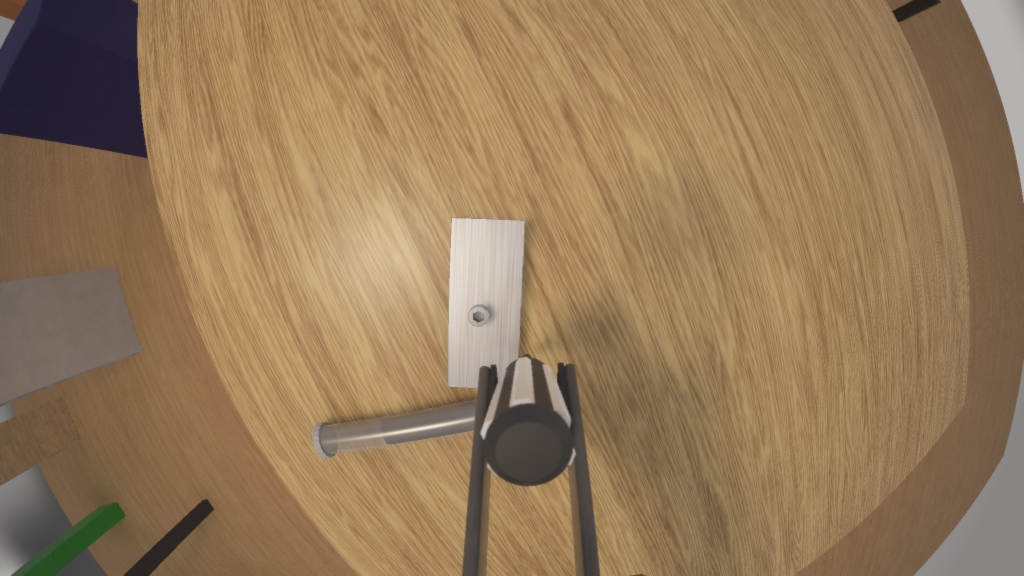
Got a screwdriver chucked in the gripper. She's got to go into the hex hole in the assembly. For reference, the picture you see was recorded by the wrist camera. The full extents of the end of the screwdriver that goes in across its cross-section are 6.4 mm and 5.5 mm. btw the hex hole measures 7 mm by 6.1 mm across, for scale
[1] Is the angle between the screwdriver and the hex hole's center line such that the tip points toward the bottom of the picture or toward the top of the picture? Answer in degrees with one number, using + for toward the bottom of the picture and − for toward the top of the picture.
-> 8

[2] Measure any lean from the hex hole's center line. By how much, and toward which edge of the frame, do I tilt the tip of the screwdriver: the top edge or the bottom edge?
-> 8° toward the top edge

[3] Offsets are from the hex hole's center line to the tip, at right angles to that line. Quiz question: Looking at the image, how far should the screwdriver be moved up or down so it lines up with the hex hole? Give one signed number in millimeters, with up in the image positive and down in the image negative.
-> +24 mm

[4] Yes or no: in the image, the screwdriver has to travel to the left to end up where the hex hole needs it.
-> Yes

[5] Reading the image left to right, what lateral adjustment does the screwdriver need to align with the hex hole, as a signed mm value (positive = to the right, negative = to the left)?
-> -27 mm

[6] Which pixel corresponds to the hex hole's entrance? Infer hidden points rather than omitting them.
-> (478, 316)

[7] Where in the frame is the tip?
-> (526, 358)

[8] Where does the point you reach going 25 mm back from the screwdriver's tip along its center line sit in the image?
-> (526, 366)

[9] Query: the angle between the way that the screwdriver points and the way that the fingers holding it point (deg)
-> 37

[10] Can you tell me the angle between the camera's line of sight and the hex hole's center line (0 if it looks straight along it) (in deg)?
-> 12

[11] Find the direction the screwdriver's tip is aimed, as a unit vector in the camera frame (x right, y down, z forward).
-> [0.03, 0.03, 1.00]

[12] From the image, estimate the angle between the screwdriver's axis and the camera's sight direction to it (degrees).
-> 9

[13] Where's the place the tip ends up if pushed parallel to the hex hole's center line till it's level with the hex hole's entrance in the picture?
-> (526, 358)

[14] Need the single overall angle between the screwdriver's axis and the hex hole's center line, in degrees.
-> 9
